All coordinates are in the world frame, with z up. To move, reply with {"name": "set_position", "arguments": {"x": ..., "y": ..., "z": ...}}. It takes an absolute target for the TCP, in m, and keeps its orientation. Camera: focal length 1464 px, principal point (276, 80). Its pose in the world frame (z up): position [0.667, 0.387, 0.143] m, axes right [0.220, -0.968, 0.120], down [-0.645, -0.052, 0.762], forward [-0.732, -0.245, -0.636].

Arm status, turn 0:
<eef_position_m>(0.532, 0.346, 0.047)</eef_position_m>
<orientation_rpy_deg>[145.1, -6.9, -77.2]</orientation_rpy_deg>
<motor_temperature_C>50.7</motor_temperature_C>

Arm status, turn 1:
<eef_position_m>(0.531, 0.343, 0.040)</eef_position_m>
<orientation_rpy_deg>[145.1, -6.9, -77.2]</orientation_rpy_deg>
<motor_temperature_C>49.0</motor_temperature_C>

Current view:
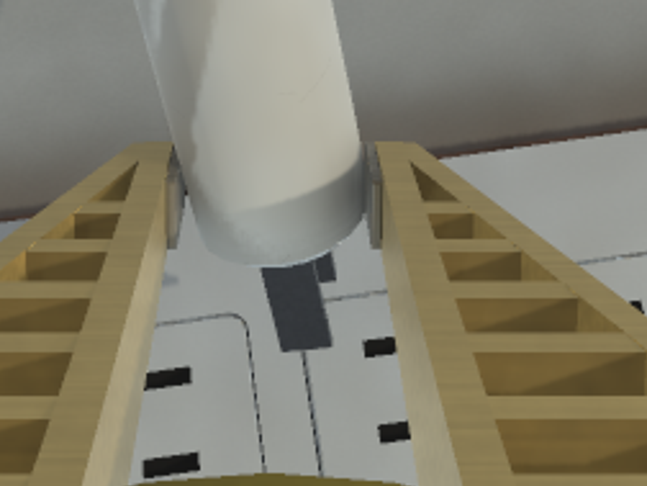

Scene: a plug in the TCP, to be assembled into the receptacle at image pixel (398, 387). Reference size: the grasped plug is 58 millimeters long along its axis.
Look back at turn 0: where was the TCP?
(0.532, 0.346, 0.047)
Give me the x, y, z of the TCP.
(0.531, 0.343, 0.040)
